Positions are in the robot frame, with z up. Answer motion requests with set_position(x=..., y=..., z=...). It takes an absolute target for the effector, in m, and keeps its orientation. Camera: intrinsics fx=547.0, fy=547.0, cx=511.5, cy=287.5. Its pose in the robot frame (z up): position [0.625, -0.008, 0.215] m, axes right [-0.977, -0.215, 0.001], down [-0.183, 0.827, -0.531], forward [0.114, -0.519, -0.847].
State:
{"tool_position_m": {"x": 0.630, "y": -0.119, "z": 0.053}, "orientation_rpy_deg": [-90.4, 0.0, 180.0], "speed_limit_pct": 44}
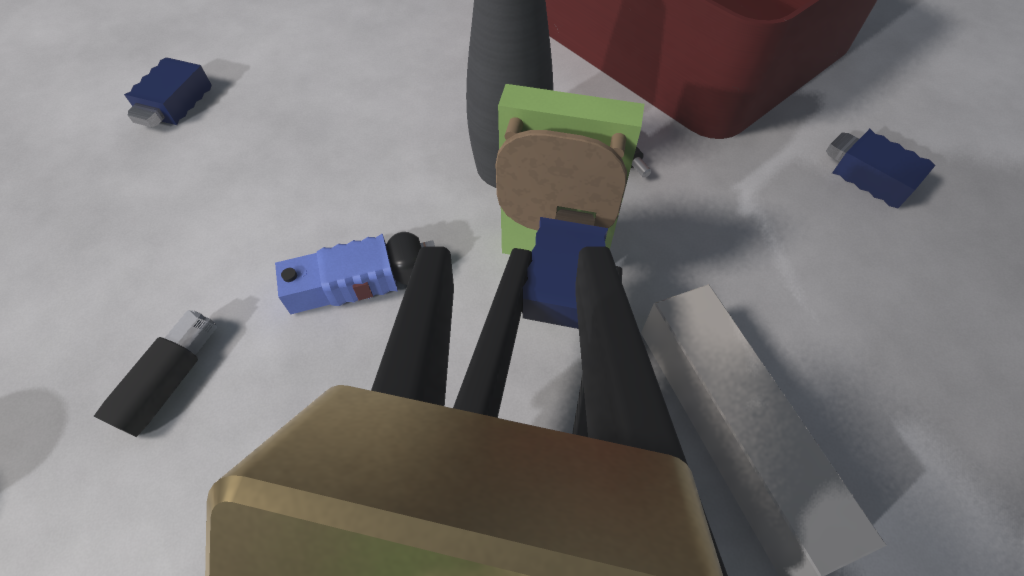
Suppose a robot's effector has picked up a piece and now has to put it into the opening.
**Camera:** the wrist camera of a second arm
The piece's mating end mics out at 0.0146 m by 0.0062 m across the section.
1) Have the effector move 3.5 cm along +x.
set_position(x=0.665, y=-0.119, z=0.053)
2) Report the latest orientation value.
[-90.4, 0.0, 180.0]
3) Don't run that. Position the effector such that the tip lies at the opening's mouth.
set_position(x=0.630, y=-0.119, z=0.053)
